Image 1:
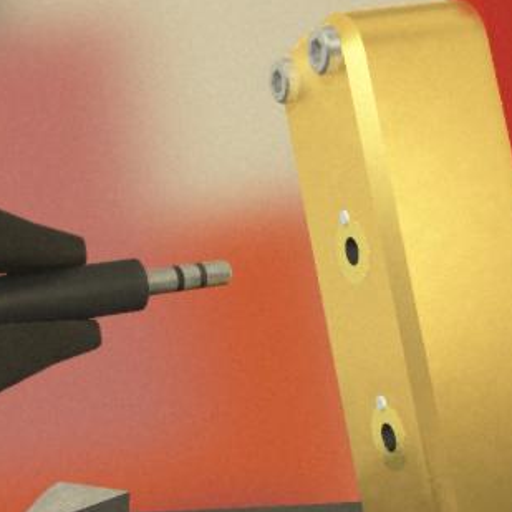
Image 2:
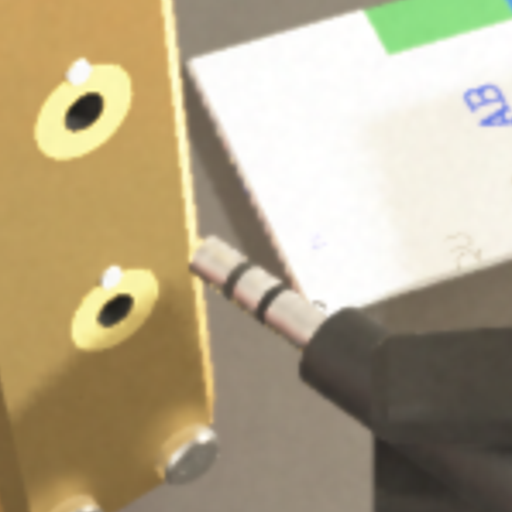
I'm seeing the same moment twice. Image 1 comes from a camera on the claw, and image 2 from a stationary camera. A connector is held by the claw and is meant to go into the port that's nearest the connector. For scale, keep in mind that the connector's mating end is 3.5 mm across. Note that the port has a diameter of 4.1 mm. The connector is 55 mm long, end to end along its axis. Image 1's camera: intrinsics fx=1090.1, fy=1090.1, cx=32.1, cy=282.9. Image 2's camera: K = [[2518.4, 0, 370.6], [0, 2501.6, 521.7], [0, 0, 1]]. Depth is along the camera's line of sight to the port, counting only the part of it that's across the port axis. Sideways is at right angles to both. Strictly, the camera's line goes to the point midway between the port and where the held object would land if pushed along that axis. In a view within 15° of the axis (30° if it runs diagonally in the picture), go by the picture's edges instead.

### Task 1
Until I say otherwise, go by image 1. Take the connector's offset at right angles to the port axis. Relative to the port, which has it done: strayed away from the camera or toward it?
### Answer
away
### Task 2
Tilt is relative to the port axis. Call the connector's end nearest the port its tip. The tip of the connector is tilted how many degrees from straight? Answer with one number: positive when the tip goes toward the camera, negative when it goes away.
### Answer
-10°
